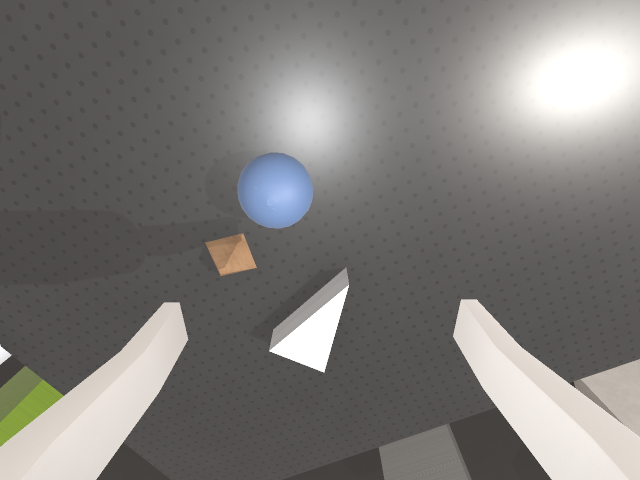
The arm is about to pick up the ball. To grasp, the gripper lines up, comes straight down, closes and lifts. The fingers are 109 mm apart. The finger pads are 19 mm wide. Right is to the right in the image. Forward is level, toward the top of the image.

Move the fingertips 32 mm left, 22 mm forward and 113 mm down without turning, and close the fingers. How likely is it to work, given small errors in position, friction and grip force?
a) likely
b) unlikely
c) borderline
a
